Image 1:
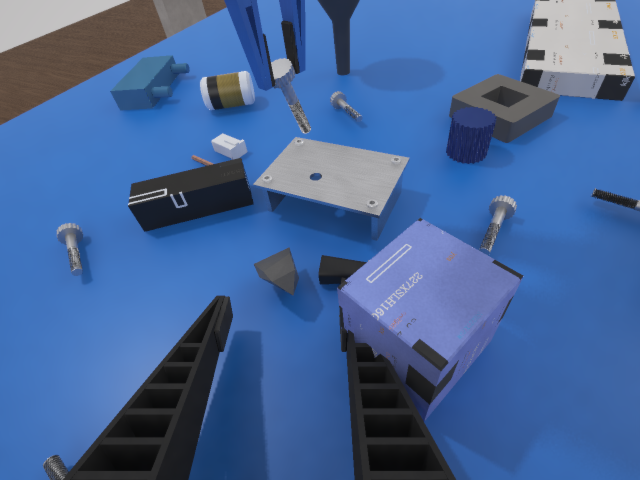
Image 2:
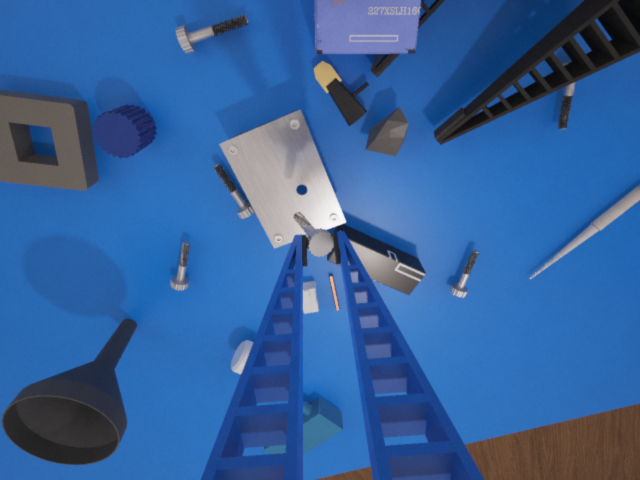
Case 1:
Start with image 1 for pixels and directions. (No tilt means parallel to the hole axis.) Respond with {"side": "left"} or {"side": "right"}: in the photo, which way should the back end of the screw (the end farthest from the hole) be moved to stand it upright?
{"side": "right"}

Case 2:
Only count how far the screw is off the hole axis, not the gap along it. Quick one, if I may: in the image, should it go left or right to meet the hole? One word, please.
right

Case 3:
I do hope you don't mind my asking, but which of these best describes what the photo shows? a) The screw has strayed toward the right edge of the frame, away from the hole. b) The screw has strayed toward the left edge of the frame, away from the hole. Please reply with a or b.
b

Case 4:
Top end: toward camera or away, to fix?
away

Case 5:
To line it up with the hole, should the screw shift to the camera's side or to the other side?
the camera's side

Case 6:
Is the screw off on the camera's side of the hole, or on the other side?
the other side

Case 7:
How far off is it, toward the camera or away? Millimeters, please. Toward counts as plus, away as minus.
-5.3 mm
